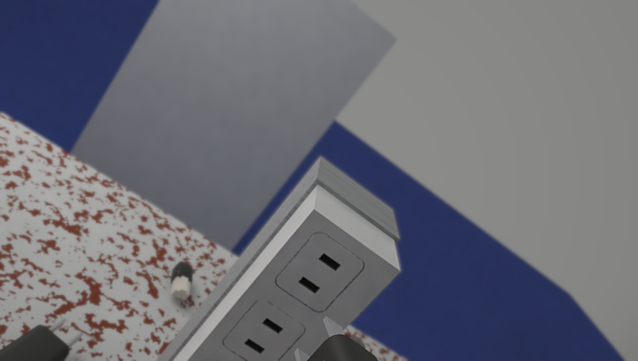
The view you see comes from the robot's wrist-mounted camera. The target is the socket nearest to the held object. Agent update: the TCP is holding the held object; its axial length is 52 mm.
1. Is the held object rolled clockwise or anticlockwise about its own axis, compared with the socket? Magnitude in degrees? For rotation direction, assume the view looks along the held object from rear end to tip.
clockwise, 5.4°
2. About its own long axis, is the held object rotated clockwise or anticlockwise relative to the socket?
clockwise
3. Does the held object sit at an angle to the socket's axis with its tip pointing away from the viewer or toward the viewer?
away
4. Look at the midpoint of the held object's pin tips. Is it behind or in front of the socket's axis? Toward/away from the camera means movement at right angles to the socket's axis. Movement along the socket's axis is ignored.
in front
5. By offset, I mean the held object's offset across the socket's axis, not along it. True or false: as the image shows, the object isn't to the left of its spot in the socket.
True
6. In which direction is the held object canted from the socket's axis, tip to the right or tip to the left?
left
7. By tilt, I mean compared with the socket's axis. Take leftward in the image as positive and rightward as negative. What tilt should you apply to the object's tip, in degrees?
-13.9°
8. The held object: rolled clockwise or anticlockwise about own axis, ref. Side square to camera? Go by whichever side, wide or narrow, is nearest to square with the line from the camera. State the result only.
anticlockwise
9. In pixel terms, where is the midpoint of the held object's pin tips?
(317,338)
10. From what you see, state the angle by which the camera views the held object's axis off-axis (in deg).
35.2°
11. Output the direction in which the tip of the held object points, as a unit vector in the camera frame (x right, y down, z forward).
[-0.20, -0.25, 0.95]
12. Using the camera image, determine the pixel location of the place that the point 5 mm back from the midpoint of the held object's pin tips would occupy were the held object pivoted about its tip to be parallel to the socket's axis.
(316,350)
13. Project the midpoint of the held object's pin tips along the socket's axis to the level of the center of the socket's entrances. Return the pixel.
(323,268)
